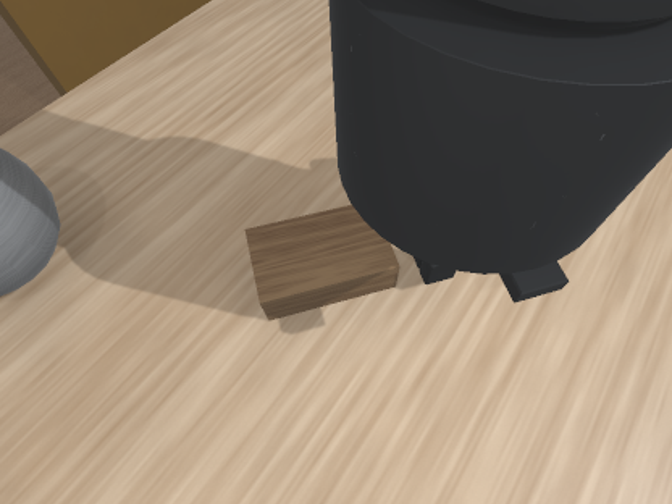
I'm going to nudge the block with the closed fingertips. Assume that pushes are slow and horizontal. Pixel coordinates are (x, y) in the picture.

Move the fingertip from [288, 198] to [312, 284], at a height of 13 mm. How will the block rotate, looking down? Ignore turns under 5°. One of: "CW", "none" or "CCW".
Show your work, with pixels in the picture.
In the picture, it goes mostly down.
The center of mass is at [322, 258].
The push's line passes left of the center of mass.
Pushing down, left of the center of mass, turns it counterclockwise.
Answer: CCW
